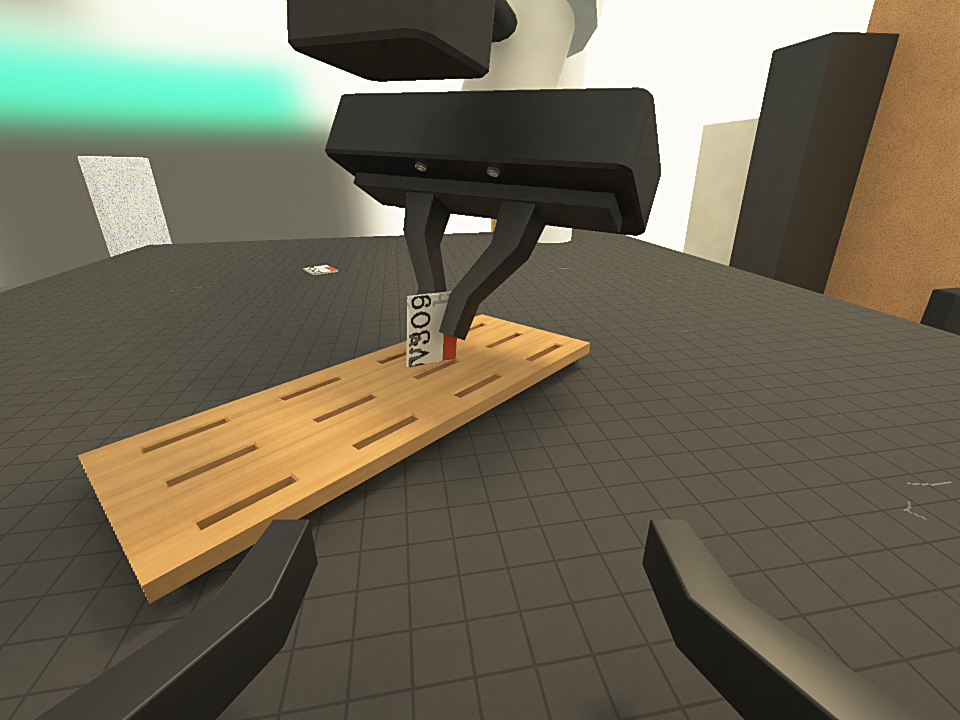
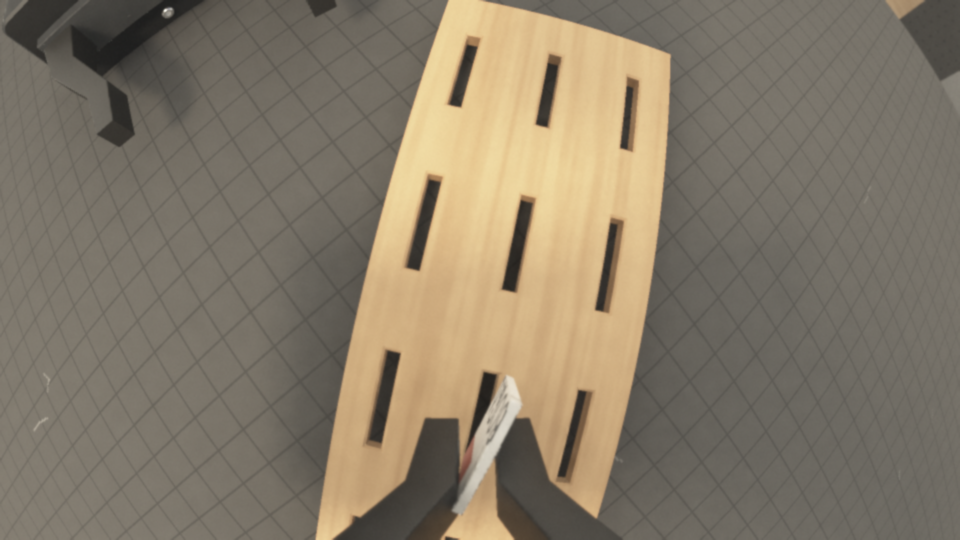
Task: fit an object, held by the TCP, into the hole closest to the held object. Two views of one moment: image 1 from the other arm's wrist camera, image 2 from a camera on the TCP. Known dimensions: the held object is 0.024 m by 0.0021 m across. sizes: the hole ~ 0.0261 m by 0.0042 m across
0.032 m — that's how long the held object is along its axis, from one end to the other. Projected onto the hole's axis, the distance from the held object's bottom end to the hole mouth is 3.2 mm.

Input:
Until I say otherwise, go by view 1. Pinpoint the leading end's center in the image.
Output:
(431, 362)
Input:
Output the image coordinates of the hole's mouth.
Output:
(437, 367)
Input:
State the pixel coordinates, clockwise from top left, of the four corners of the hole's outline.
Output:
(411, 376), (454, 358), (460, 360), (418, 378)
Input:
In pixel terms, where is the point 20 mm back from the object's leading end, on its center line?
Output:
(433, 320)
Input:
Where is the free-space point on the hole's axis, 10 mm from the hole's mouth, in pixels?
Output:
(435, 347)
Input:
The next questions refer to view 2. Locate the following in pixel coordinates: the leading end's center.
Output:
(488, 418)
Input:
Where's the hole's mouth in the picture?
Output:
(480, 422)
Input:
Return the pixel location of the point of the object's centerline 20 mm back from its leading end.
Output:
(487, 441)
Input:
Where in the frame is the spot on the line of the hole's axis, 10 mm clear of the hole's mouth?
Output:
(483, 431)
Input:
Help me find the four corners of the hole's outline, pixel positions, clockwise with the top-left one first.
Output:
(483, 371), (499, 375), (477, 470), (461, 467)
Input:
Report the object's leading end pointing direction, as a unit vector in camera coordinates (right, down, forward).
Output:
[0.03, 0.10, 0.99]
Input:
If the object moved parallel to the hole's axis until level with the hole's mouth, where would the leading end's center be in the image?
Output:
(486, 416)
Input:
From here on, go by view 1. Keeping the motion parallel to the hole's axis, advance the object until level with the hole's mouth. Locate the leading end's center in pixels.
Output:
(432, 368)
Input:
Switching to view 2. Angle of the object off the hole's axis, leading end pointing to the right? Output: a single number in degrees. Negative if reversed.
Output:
+5
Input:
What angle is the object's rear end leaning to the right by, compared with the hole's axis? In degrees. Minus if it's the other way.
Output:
-5
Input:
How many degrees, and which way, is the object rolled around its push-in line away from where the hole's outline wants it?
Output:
14° clockwise.
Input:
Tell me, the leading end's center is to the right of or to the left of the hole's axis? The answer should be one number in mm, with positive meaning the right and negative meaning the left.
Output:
+1.6
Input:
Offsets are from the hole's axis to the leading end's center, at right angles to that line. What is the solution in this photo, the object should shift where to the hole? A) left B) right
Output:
A
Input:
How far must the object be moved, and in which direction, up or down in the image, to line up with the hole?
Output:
1.6 mm down
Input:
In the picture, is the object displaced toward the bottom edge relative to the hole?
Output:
No
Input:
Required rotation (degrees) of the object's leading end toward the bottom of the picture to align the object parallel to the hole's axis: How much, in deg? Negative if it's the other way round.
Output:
+1
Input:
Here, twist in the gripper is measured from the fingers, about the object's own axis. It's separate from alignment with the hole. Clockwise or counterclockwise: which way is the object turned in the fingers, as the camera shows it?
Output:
clockwise
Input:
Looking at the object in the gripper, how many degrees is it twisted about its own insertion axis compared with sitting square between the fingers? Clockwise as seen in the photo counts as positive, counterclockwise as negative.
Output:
26°
